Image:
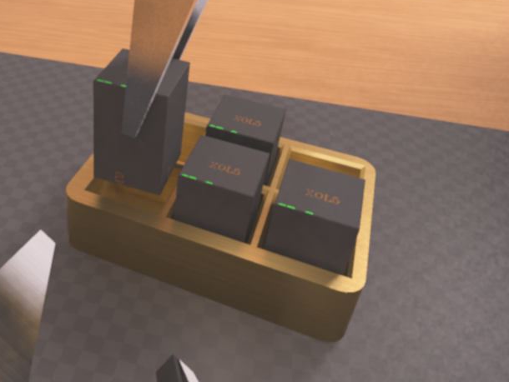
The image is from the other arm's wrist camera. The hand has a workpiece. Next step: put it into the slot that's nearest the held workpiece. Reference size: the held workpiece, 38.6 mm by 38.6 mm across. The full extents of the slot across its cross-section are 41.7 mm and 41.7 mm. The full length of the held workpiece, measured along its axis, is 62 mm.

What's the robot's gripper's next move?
Roll the workpiece 3 deg clockwise, as seen from its tail end. Then push it straight in.

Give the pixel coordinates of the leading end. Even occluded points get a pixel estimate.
(138,166)

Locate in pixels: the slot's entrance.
(137,177)

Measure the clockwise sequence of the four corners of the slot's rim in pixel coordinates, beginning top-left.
(119,148), (183,167), (157,211), (88,189)

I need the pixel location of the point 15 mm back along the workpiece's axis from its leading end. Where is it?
(139,145)

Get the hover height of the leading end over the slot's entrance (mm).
8

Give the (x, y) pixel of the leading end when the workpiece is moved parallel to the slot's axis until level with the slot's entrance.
(137,177)

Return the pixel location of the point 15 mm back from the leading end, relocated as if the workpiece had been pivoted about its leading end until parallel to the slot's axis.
(139,145)

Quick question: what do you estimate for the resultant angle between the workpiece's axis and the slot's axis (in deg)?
0
